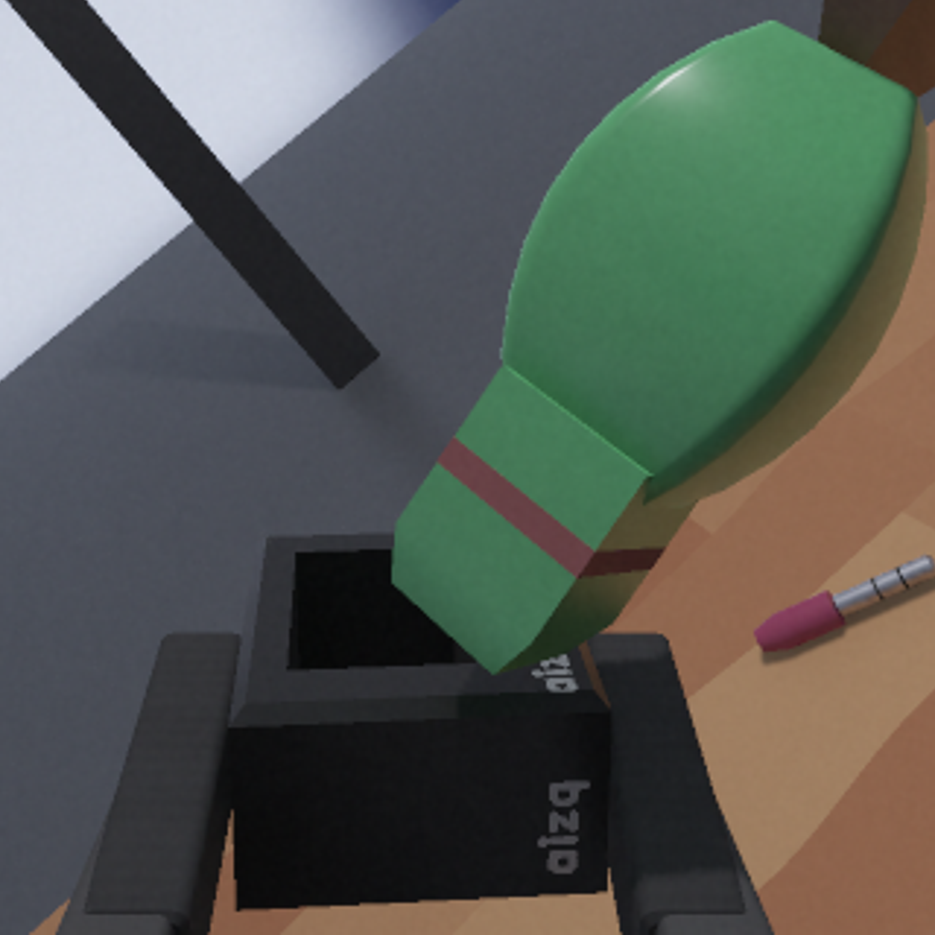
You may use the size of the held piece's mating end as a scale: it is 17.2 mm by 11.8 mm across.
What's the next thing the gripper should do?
Swing the held piece's rear end 33.8° left and 6.7° toward the camera, pivoting on its tip. Twist it 36.3° counterclockwise, as seen from its rear end. Move the held piece 8 mm left and 15 mm away from the camera. Then push it straight in.

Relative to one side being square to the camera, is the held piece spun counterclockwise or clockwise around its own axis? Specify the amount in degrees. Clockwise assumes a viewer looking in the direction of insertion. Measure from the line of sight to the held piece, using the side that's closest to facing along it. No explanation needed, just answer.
clockwise, 15.9°

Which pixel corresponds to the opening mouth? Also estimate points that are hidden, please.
[378, 602]

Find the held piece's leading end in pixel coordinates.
[480, 620]

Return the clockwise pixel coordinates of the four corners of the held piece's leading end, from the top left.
[391, 581], [469, 574], [562, 655], [493, 675]

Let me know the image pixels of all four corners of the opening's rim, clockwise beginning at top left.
[295, 552], [453, 546], [476, 663], [286, 670]

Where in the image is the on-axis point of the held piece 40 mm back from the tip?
[807, 142]

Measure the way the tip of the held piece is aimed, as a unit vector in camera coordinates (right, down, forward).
[-0.55, 0.83, 0.08]

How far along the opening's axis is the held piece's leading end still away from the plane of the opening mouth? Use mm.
6 mm

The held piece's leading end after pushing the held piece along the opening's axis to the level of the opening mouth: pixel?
[479, 703]
